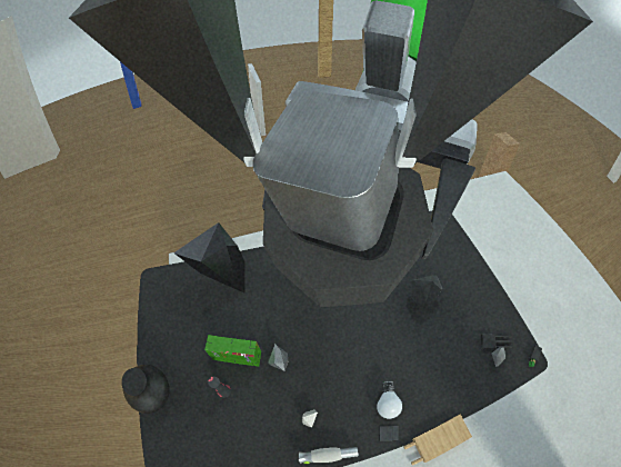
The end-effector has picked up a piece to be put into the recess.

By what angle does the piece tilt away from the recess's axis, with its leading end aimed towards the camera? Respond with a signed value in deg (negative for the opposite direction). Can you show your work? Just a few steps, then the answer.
If it were straight, the piece would be seen about 32° from end-on
It's seen about 32° from end-on
Its rear end leans 32 - 32 = 0°
=> 0
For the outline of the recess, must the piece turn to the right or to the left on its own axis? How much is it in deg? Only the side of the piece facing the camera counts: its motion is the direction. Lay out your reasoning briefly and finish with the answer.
Across its leading end, its midline runs from x=299, y=188 to x=388, y=211
Matched to the recess, that would run from x=298, y=190 to x=389, y=209
So it's rolled about 3° to the left
=> Right, 3°
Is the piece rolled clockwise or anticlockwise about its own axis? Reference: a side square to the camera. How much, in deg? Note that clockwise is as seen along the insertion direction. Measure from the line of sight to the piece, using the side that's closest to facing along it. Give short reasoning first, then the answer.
Across its leading end, its midline runs from x=299, y=188 to x=388, y=211
Square to the camera, that would run from x=295, y=211 to x=388, y=187
So it's rolled about 33° clockwise
=> Clockwise, 33°
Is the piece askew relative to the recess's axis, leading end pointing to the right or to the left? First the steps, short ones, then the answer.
Leading end at x=342, y=199
30 mm back along its center line: x=332, y=163
If it were straight, that would be at x=341, y=162
The difference has a component of 8.5 px to the left
At about 2.31 px/mm, that's 8.5 / 2.31 = 3.7 mm
Its rear end leans asin(3.7 / 30) = 7° that way, so its leading end points to the right
=> Right
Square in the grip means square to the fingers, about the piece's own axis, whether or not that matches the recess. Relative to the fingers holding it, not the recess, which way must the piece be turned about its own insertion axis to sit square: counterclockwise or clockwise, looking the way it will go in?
Counterclockwise
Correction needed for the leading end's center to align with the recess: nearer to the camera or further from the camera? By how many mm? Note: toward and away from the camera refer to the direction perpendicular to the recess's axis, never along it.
Further, 1.5 mm
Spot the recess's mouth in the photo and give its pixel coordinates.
x=349, y=206
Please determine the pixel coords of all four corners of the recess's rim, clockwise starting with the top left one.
x=321, y=161, x=403, y=182, x=381, y=261, x=289, y=233
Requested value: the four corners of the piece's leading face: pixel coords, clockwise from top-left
x=317, y=153, x=401, y=172, x=372, y=256, x=279, y=227
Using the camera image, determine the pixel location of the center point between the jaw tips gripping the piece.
x=329, y=158
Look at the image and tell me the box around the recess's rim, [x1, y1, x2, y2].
[289, 161, 403, 261]
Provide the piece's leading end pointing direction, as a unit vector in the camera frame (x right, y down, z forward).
[0.16, 0.49, 0.86]
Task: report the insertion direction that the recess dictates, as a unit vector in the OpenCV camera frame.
[0.04, 0.50, 0.87]
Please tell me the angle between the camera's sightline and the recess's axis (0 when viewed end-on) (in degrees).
30°
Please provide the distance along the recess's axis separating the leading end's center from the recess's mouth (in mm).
10.3 mm
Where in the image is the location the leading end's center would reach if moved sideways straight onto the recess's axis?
x=349, y=196
